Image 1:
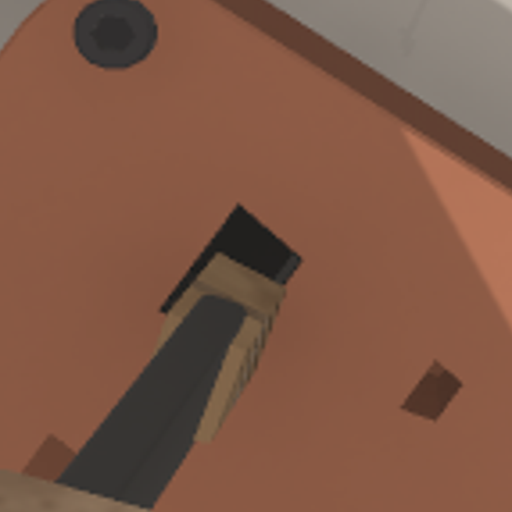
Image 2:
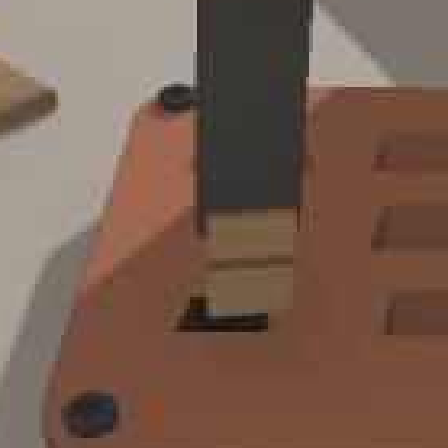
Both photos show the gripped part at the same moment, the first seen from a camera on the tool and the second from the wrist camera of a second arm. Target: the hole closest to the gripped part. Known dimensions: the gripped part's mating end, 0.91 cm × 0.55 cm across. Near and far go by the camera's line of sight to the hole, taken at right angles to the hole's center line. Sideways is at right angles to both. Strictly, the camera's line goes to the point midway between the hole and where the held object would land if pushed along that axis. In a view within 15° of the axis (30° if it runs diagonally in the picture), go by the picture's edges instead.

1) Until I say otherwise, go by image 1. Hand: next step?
Swing the gripped part's tail end 3.8° right and 4.9° closer to the camera, pivoting on its tip. Turn it 14.5° clockwise, as seen from its tail end. Move the gripped part 1.2 mm left and 2.3 mm closer to the camera. Then guide it straight in.
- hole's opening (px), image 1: (236, 278)
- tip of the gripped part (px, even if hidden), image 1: (237, 314)
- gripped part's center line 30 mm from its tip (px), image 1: (104, 501)
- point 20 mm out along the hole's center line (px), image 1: (187, 369)
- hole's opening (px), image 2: (225, 313)
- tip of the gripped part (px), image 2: (245, 299)
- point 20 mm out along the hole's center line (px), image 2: (210, 155)
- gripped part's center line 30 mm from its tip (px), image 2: (252, 60)
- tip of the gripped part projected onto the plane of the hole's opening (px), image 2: (245, 304)
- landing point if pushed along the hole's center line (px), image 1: (238, 311)

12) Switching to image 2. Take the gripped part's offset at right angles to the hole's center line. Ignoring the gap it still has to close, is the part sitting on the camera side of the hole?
No

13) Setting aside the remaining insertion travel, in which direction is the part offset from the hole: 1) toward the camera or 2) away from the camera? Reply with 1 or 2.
2

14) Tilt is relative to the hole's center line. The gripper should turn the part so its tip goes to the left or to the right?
So the tip goes to the right.

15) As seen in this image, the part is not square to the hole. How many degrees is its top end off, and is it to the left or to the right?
4.9 degrees, to the right

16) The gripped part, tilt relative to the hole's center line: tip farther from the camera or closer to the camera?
farther

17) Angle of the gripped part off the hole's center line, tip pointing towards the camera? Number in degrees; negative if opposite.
-3.7
